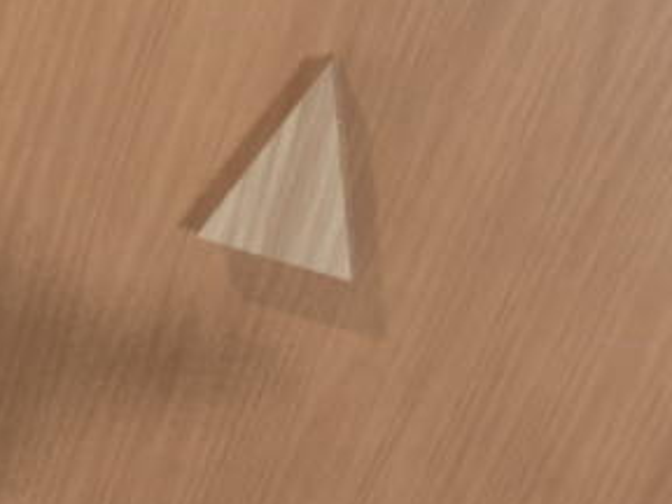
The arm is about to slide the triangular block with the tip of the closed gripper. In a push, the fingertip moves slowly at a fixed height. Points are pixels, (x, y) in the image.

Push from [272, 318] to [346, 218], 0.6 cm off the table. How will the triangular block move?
It slides, and turns counterclockwise by about 35° (seen from above).

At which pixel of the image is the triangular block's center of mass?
[296, 187]

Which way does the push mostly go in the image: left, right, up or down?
up
